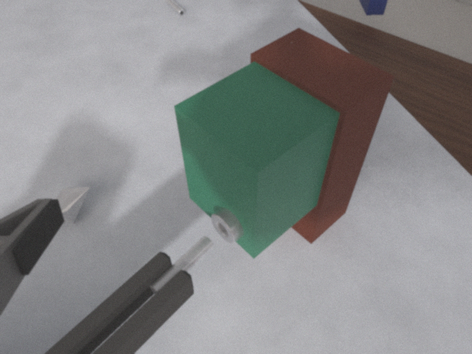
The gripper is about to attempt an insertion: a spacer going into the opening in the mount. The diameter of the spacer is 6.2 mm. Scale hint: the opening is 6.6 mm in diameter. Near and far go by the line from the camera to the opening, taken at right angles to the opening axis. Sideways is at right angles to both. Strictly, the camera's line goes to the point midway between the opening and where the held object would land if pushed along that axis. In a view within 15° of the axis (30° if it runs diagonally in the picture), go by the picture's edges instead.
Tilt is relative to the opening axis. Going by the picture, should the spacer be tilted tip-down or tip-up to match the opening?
tip-down
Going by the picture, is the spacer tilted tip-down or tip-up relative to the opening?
tip-up
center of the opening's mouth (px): x=222, y=229
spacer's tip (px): x=208, y=241
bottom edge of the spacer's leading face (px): x=213, y=247
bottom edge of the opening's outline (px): x=226, y=236
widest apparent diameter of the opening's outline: 16 px
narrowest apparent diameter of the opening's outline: 5 px
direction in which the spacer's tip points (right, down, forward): [0.66, -0.58, 0.48]
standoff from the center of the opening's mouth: 7.1 mm
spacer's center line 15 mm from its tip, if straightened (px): x=178, y=264
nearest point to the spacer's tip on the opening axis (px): x=208, y=239
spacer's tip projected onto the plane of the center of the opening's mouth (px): x=221, y=231
